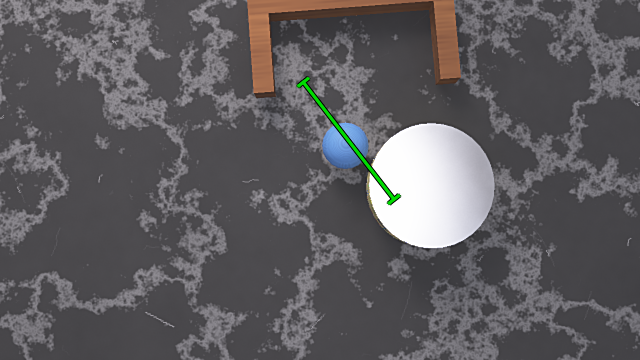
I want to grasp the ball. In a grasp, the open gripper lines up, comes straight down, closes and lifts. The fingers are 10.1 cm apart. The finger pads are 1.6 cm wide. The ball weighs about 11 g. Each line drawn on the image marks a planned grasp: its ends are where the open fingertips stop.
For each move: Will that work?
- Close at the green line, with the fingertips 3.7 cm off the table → No
